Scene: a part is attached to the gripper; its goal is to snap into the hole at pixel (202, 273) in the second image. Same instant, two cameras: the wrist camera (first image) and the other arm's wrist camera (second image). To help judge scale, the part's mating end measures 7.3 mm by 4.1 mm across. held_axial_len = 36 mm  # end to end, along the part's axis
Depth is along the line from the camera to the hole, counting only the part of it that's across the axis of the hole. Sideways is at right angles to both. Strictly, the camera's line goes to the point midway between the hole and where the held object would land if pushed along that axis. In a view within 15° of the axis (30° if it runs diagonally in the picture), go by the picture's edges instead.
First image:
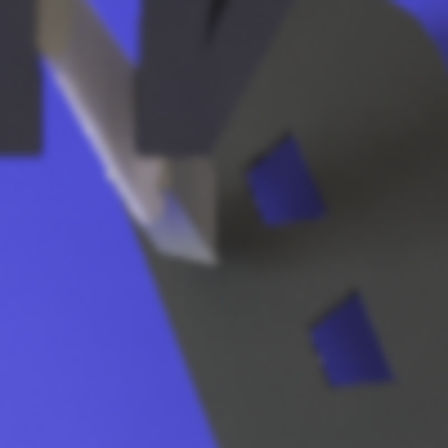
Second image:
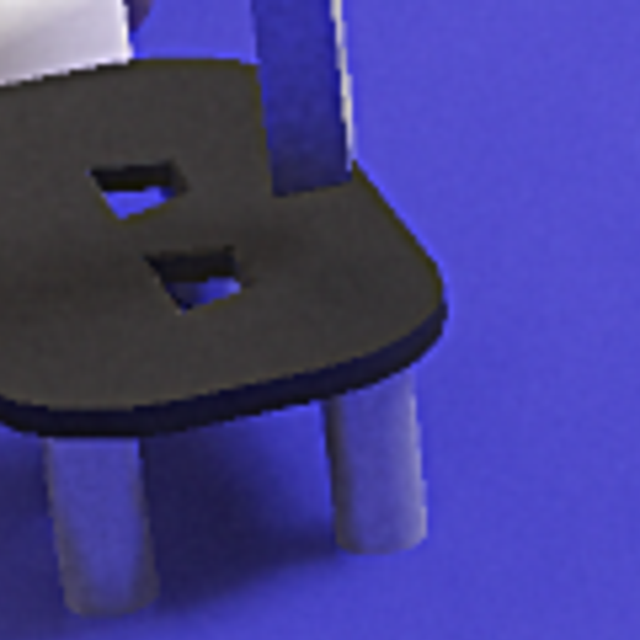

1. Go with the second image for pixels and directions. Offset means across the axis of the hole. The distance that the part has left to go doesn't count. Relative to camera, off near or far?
Far

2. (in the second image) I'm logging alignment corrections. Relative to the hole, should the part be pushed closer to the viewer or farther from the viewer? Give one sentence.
It should be pushed closer to the viewer.

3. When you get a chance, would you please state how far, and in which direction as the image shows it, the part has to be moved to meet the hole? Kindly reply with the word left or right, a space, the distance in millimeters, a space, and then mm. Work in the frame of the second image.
left 7 mm

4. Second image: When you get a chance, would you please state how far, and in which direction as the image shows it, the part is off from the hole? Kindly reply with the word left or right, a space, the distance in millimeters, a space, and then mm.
right 7 mm

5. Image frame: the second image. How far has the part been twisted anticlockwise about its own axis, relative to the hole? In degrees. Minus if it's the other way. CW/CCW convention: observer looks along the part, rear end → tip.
-19
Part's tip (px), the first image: [188, 219]
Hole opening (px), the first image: [281, 183]
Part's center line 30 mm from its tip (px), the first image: [80, 52]
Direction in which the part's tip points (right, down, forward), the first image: [0.26, 0.21, 0.94]
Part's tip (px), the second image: [315, 169]
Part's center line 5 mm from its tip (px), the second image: [305, 79]
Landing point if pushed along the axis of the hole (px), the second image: [323, 237]
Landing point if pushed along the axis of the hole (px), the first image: [199, 236]
